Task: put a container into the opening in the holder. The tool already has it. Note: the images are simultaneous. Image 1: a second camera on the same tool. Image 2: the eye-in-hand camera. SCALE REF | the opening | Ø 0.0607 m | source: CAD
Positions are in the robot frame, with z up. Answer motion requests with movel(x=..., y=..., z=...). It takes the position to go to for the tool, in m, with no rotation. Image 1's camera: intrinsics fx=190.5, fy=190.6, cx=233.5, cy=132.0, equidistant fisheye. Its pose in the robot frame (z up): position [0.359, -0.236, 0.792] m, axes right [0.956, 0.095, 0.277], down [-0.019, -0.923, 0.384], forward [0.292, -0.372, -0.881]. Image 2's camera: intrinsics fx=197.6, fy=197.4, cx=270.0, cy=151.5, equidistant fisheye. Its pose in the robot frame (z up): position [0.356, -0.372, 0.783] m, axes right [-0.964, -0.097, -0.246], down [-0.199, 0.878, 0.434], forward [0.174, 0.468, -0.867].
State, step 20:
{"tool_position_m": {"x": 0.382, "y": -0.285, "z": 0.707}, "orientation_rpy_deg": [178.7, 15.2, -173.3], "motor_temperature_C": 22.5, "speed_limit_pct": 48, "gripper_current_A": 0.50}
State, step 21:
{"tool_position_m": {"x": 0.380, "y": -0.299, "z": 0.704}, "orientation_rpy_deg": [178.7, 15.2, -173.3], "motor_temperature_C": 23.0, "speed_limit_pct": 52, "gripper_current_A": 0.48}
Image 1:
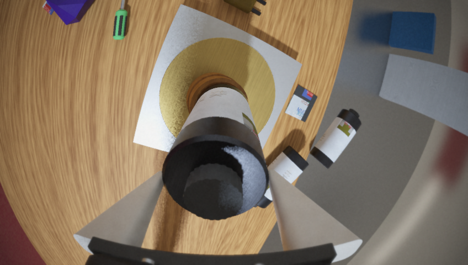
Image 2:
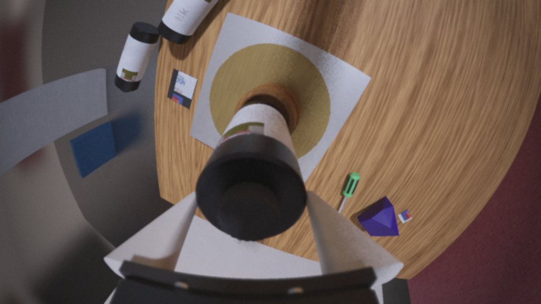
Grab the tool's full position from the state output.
{"x": 0.380, "y": -0.299, "z": 0.704}

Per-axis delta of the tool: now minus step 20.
{"x": -0.002, "y": -0.014, "z": -0.003}
